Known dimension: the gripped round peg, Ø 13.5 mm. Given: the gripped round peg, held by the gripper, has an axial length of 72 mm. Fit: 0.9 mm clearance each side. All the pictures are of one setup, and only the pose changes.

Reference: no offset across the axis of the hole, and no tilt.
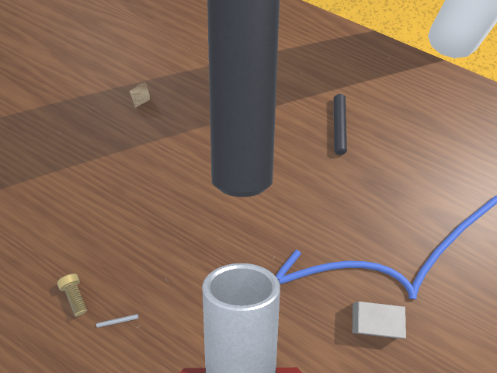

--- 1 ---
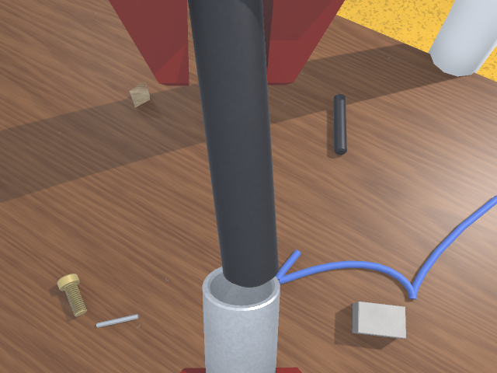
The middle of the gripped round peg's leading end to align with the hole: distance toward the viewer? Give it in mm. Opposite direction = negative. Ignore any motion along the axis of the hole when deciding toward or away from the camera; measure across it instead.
-1
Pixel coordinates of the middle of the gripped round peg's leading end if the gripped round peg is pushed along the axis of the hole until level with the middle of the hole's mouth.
[251, 285]
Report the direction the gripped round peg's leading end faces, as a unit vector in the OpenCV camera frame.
[0.08, 0.92, 0.38]
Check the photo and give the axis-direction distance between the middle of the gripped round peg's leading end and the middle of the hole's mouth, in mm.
3

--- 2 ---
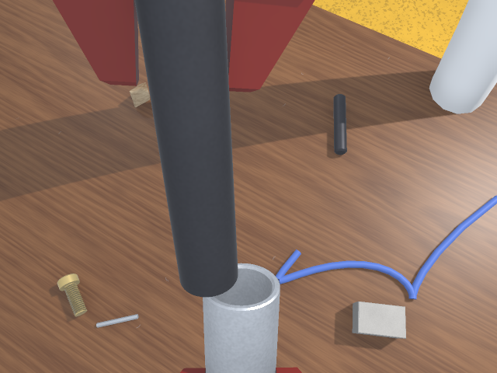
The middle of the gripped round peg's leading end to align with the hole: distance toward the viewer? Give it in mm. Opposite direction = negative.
-3
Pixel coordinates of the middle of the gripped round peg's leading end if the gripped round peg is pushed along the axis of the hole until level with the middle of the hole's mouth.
[209, 292]
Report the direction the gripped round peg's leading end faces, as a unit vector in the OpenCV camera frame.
[0.02, 0.85, 0.53]
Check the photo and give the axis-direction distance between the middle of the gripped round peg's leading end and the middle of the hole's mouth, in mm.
4
